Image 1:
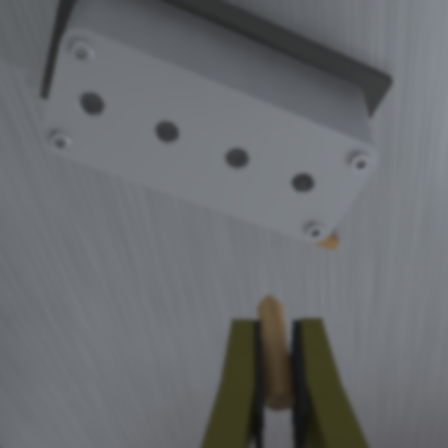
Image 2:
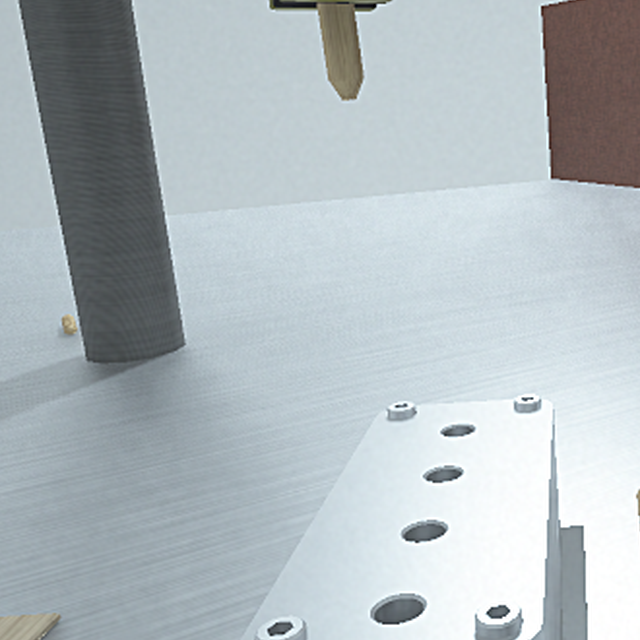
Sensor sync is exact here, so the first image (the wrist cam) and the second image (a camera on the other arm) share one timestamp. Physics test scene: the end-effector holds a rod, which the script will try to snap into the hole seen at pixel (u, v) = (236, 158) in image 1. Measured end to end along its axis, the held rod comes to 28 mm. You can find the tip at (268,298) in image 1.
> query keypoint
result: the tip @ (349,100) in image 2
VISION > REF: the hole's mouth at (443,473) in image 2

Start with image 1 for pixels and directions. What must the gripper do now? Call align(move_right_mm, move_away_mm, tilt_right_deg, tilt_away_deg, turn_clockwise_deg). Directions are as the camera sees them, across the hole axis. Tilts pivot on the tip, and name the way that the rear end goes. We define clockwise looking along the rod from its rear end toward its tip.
align(-7.1, 7.9, -2, 1, 0)
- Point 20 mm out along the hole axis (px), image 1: (236,200)
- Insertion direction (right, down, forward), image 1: [0.01, -0.77, 0.64]
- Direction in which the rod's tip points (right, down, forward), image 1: [-0.03, -0.75, 0.66]
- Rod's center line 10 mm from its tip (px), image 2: (340,37)
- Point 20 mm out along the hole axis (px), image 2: (433,368)
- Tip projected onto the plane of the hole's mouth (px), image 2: (390,470)
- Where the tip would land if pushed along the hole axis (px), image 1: (260,133)
